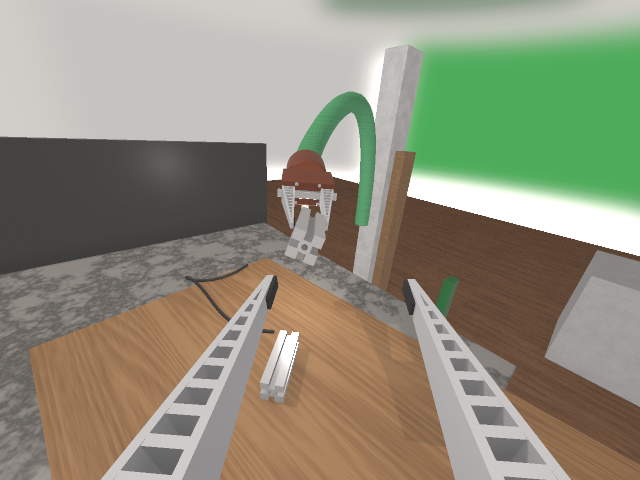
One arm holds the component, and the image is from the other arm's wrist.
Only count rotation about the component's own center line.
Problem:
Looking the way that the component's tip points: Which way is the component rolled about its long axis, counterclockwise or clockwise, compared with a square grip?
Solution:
Counterclockwise
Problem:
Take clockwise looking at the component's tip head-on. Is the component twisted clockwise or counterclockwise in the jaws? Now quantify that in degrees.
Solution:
Clockwise, 18°
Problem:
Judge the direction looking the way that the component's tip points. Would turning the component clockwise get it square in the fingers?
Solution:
Yes
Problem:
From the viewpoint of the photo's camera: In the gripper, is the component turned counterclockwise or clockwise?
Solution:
Clockwise
